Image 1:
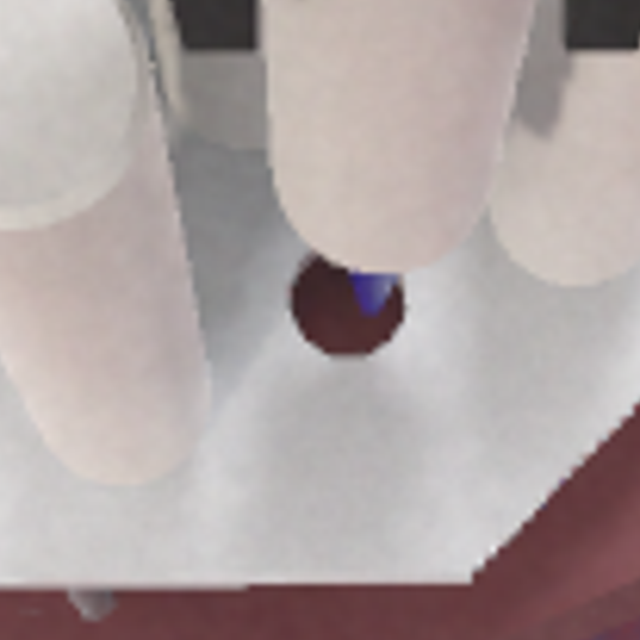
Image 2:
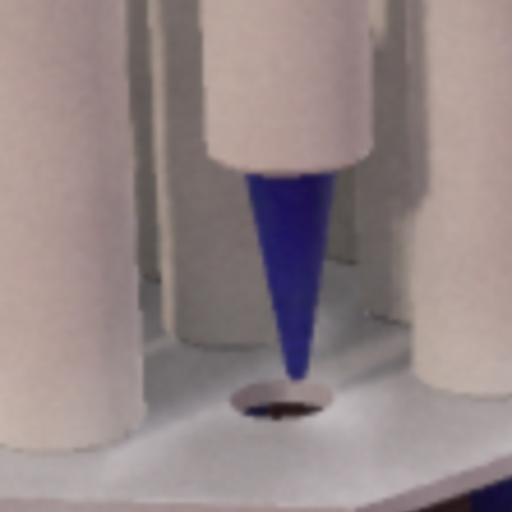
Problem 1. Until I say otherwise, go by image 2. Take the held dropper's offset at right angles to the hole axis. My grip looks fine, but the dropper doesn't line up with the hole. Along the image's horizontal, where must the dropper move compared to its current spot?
To the left of it.

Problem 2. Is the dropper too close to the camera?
Yes.
